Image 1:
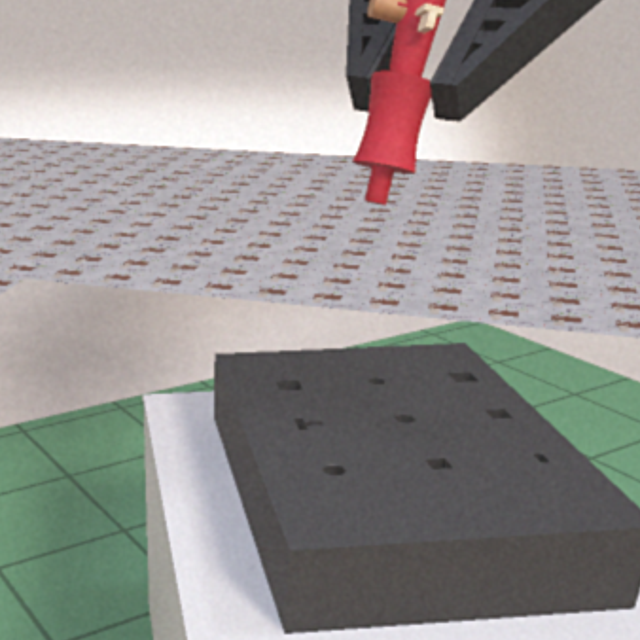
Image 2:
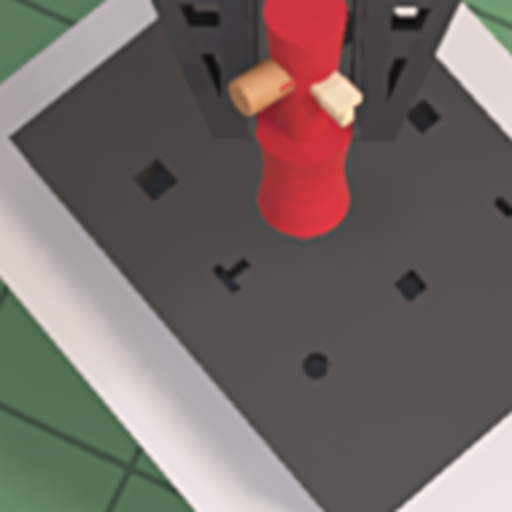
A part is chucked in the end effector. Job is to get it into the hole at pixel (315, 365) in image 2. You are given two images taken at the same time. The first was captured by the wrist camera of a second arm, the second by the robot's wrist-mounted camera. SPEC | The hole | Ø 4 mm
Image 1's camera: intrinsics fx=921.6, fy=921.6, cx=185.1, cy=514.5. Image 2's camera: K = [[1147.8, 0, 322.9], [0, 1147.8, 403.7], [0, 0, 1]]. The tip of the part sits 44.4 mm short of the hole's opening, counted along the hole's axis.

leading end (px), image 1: (375, 203)
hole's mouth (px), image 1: (334, 469)
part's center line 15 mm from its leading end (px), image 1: (398, 104)
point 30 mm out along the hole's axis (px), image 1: (348, 306)
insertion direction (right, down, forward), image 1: [0.00, 0.86, 0.51]
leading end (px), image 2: (303, 225)
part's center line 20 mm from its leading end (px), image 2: (304, 113)
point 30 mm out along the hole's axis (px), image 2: (314, 328)
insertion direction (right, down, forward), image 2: [0.00, 0.13, 0.99]
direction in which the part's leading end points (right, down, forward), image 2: [-0.02, 0.42, 0.91]
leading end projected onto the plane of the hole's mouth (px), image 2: (307, 306)
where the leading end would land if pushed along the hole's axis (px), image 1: (350, 448)
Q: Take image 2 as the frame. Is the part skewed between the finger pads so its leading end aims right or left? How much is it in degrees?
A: 0 deg
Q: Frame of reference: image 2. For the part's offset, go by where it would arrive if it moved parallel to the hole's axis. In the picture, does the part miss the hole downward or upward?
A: It misses upward in the picture.
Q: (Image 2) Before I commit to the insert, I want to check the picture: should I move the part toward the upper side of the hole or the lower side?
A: Move it toward the lower side in the picture.
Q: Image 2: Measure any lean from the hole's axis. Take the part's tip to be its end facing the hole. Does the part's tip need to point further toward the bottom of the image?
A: No
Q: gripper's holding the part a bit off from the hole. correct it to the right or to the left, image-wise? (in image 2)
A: to the right
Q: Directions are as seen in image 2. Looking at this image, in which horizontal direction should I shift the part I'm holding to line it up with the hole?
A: To the right.
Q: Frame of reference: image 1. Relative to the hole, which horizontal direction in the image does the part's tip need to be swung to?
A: Right
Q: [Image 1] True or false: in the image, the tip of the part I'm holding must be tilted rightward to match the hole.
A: True
